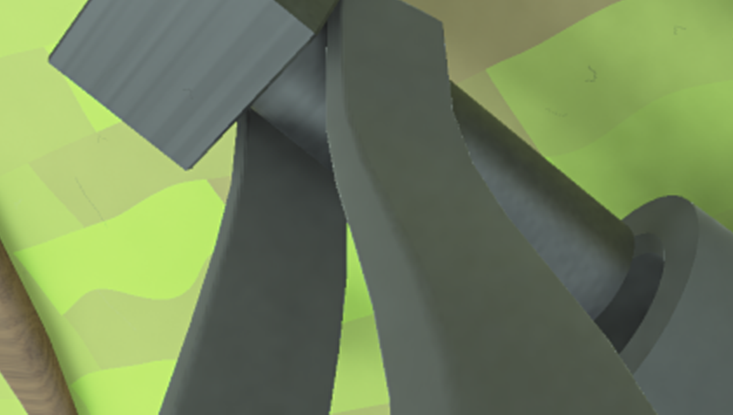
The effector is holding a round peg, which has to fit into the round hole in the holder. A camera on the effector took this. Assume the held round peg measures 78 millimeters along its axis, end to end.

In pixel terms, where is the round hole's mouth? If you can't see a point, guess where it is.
(601, 311)
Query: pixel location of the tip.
(582, 280)
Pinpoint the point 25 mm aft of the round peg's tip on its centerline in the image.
(450, 173)
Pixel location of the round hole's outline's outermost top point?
(647, 245)
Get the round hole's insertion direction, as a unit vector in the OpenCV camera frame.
[0.80, 0.59, -0.01]
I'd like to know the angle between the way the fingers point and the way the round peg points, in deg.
111
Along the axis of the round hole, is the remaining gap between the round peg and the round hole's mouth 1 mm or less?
No
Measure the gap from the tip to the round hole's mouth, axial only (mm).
5.5
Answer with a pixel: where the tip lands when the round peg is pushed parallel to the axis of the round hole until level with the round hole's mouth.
(613, 303)
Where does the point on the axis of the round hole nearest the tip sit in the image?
(571, 288)
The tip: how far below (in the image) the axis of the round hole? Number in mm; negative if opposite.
-1.9
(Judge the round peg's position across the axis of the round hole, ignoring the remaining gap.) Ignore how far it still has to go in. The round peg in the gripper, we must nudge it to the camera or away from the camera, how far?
Away from the camera, 1.9 mm.
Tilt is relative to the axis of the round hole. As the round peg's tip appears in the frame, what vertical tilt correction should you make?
Tip tilted up
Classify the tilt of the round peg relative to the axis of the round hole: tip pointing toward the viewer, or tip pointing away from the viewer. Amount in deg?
6° away
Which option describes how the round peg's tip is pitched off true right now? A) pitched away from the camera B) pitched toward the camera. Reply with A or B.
A
